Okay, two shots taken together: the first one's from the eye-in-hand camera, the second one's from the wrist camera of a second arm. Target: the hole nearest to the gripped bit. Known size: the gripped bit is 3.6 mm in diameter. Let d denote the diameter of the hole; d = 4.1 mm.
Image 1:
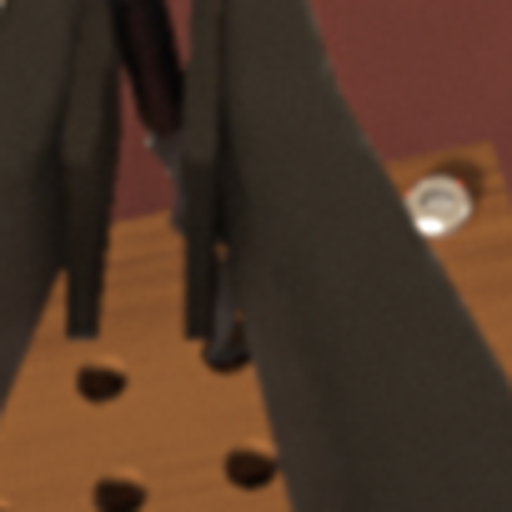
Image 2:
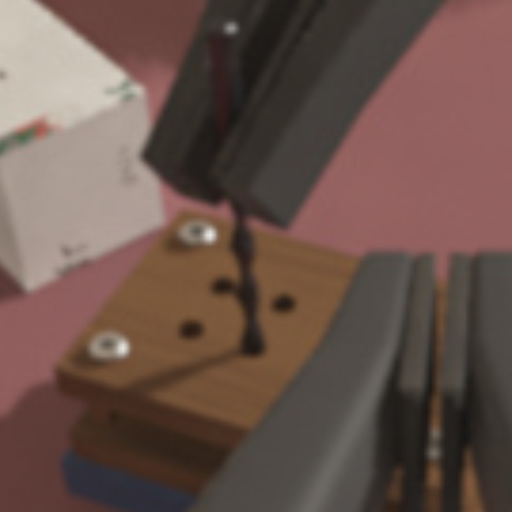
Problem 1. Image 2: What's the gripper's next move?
It's lined up and straight, so slide it straight in.
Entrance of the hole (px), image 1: (228, 351)
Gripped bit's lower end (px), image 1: (227, 351)
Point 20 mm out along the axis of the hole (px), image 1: (188, 198)
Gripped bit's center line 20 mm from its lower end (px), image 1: (188, 198)
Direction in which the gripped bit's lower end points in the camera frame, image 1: [0.14, 0.62, 0.77]
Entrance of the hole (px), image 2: (252, 348)
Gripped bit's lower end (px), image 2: (252, 347)
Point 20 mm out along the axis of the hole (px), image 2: (240, 241)
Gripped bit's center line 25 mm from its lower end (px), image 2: (238, 210)
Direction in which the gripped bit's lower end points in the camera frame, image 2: [-0.03, 0.72, 0.69]
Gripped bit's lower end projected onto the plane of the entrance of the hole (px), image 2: (252, 347)
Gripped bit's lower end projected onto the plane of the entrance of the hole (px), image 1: (228, 352)
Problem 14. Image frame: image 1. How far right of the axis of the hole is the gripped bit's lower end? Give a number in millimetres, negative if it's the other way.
0.0
